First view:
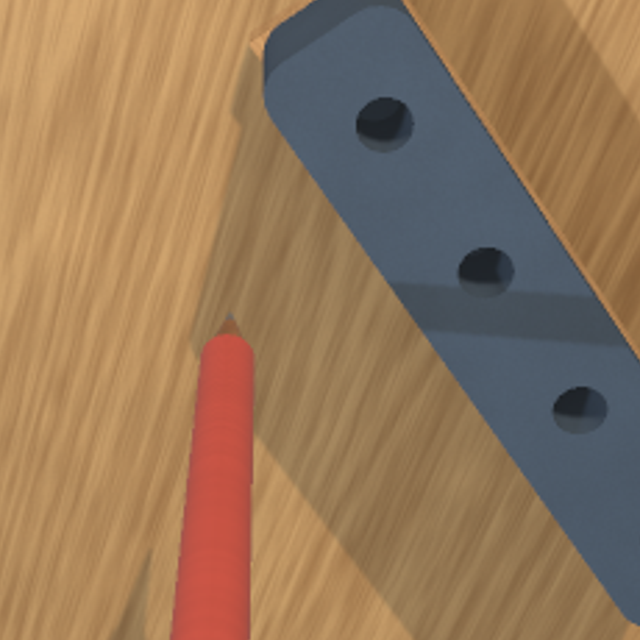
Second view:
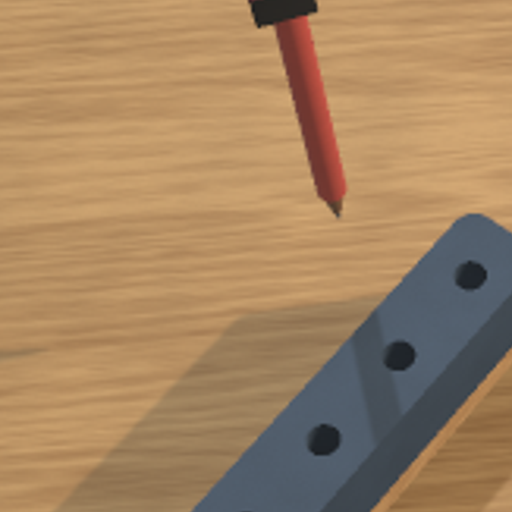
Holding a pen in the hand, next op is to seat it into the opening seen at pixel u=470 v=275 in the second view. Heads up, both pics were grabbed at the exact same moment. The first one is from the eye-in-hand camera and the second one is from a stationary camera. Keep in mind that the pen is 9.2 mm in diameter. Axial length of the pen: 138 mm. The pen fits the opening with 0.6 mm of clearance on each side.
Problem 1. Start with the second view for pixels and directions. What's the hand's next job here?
Move the pen 36.3 mm right and 23.7 mm closer to the camera. Then slide it straight in.
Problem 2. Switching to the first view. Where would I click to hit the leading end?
[230, 315]
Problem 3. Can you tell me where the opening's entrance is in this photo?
[384, 125]
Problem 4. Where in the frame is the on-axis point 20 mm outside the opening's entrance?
[395, 159]
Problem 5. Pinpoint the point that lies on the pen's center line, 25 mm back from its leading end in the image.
[226, 380]
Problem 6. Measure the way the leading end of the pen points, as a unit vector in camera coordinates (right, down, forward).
[0.08, -0.33, 0.94]
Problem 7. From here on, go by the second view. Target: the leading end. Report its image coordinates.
[338, 217]
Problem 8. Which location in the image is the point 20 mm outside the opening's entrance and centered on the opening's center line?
[465, 244]
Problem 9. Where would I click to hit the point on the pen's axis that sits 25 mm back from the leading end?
[328, 176]
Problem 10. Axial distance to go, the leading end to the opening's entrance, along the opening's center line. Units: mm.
10.1 mm
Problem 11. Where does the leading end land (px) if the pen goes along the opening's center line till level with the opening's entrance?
[342, 233]
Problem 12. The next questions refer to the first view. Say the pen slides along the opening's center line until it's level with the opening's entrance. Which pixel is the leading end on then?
[231, 292]
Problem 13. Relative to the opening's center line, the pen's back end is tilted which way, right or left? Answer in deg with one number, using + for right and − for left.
0
